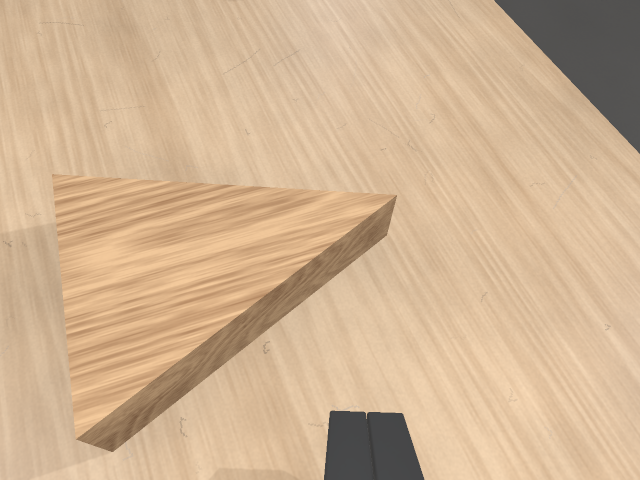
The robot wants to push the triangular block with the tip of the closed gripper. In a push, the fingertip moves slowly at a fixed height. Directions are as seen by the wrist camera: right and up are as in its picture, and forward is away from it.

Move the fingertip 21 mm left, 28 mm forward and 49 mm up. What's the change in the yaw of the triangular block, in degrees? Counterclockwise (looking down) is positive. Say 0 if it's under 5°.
34
